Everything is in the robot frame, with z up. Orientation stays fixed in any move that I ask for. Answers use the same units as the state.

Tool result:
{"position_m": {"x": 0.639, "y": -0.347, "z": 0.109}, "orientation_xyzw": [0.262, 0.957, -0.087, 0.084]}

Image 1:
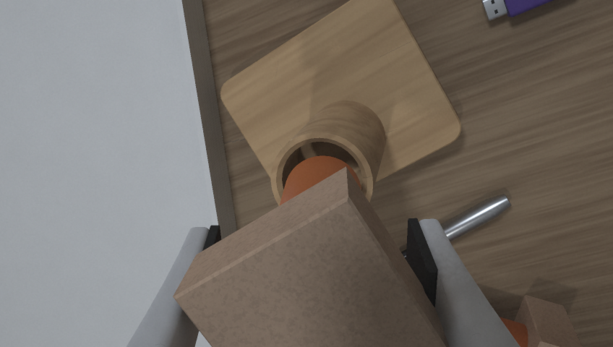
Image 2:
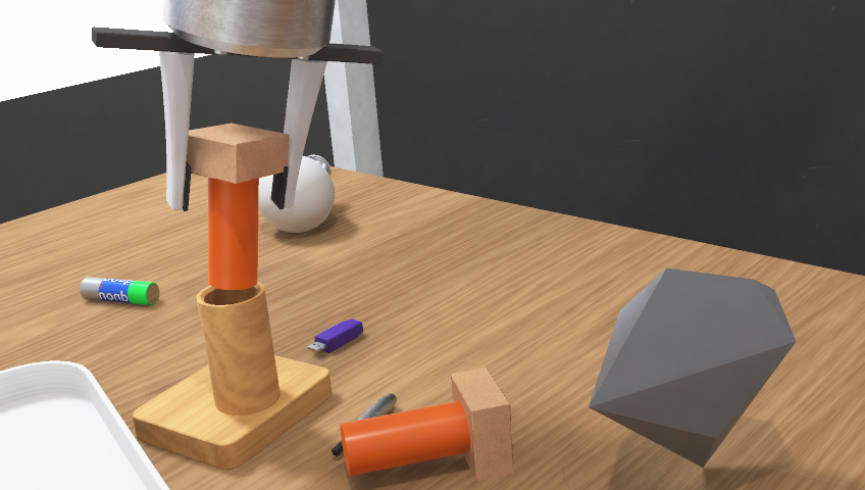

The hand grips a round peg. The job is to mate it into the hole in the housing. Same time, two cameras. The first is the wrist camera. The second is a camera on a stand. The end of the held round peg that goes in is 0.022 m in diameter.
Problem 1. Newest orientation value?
[0.262, 0.957, -0.087, 0.084]
